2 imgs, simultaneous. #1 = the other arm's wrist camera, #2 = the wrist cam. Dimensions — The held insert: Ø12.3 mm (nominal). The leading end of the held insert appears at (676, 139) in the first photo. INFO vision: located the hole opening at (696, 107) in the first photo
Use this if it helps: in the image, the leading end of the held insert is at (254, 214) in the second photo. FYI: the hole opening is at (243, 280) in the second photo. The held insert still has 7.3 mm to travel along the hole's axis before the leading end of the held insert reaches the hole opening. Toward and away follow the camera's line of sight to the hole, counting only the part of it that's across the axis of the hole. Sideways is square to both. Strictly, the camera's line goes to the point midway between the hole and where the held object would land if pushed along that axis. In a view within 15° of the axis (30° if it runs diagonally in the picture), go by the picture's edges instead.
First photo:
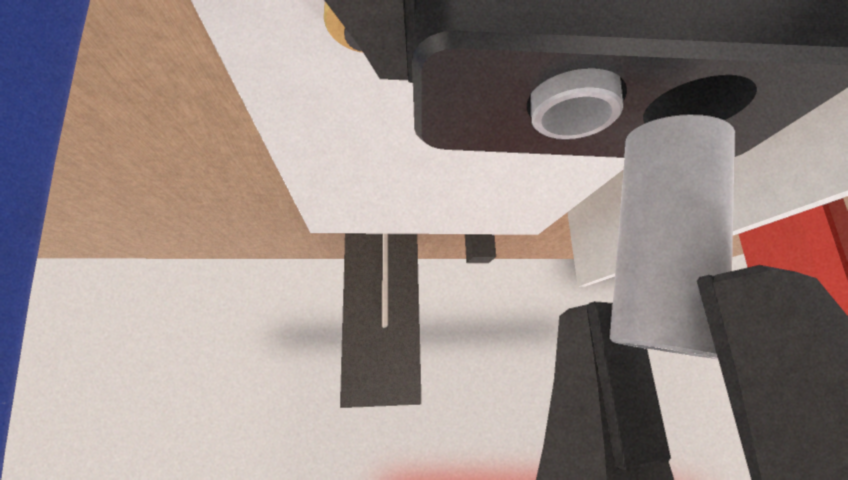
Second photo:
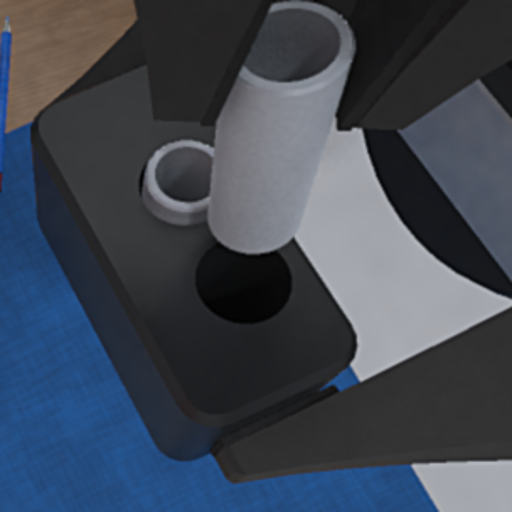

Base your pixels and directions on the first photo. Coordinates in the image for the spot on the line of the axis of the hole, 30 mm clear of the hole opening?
(732, 315)

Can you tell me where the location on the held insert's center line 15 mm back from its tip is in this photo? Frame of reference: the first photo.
(671, 248)

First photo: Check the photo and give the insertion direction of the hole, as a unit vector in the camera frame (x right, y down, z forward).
[0.05, -0.96, 0.29]

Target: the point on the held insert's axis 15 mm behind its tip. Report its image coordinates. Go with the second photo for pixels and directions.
(270, 136)

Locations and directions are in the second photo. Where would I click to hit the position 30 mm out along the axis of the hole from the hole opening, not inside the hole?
(317, 146)

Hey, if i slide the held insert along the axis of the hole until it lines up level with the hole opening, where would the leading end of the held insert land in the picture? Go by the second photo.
(241, 241)

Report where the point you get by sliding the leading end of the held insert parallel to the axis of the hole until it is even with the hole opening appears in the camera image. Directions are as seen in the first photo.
(669, 93)

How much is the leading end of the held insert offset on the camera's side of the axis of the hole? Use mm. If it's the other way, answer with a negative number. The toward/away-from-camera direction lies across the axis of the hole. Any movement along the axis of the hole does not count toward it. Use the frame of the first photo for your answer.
+5

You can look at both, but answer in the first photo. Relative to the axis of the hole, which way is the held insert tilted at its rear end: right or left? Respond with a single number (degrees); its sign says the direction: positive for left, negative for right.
+9

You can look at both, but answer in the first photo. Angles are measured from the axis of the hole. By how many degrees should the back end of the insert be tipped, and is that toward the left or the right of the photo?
9°, toward the right.

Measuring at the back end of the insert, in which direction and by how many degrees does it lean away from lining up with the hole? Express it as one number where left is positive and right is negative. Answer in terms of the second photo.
+9°

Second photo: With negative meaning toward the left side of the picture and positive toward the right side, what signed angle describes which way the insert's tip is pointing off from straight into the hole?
+9°
